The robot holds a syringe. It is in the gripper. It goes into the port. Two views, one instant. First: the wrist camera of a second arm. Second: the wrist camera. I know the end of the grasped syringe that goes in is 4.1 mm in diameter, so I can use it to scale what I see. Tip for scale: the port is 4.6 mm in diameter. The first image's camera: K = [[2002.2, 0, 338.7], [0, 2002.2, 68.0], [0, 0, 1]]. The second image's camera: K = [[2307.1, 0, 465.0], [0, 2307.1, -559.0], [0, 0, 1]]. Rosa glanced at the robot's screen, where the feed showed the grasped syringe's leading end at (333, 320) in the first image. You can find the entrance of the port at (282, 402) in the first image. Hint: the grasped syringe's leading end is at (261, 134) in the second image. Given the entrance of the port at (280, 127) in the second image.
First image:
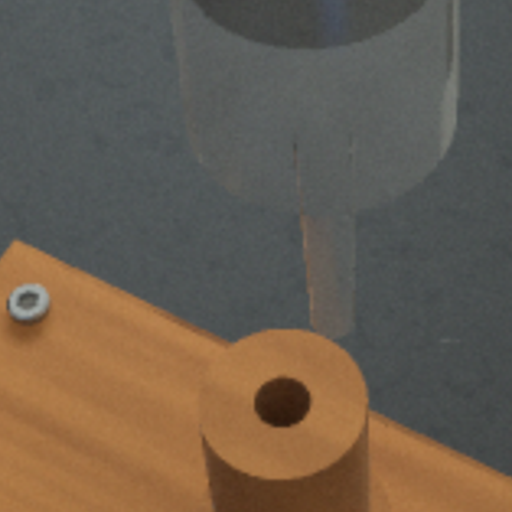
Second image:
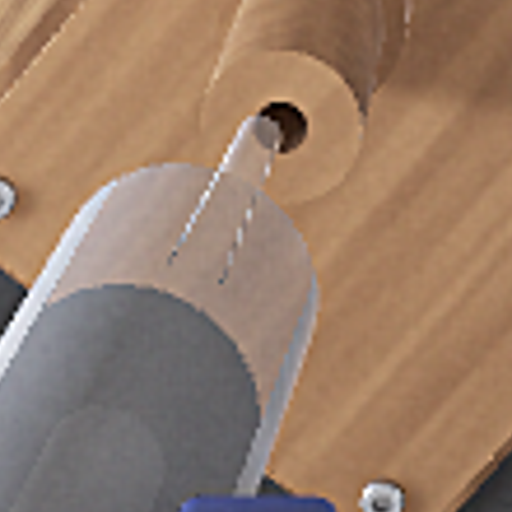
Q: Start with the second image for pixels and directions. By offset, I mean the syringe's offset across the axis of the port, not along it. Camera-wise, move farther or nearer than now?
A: Farther
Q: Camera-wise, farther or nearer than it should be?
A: Nearer
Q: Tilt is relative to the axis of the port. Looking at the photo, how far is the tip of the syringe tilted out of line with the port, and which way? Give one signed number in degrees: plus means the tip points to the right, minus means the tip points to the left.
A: 4°
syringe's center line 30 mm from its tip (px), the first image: (317, 52)
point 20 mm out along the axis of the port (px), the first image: (269, 265)
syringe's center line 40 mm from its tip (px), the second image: (127, 415)
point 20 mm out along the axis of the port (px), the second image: (246, 243)
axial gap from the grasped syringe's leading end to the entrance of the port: 11 mm
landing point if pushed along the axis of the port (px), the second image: (279, 77)
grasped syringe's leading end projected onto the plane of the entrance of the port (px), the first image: (336, 392)
